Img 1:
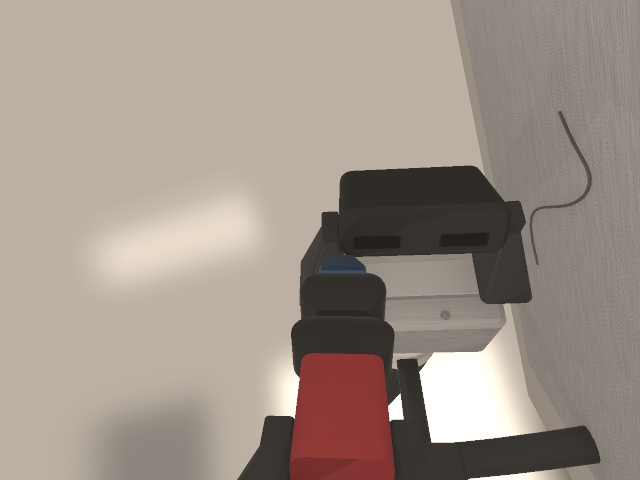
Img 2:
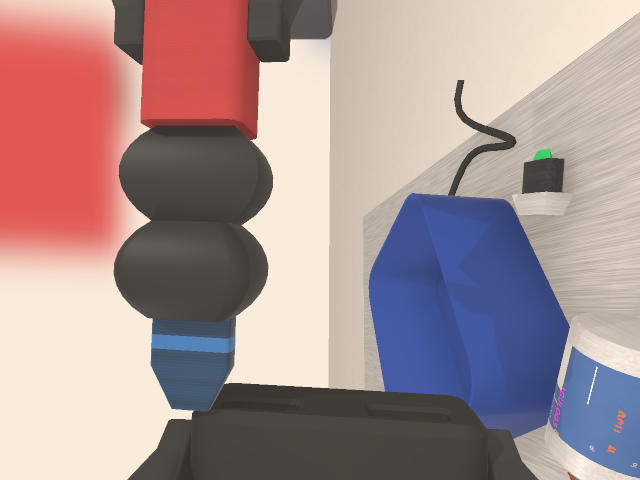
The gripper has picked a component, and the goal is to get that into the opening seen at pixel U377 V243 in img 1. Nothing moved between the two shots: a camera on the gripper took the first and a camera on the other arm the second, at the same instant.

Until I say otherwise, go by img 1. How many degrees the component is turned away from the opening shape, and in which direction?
3° clockwise

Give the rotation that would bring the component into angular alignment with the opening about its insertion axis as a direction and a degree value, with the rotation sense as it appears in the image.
anticlockwise 3 deg

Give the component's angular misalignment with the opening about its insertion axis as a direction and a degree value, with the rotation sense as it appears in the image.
clockwise 3 deg

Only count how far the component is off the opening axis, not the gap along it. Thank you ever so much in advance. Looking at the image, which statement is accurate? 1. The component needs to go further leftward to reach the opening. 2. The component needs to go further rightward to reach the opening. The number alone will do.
2

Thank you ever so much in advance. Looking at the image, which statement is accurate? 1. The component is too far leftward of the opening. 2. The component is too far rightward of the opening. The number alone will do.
1

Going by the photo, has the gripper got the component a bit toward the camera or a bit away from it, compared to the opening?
A bit away from the camera, 5.5 mm.

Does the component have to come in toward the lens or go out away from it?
in
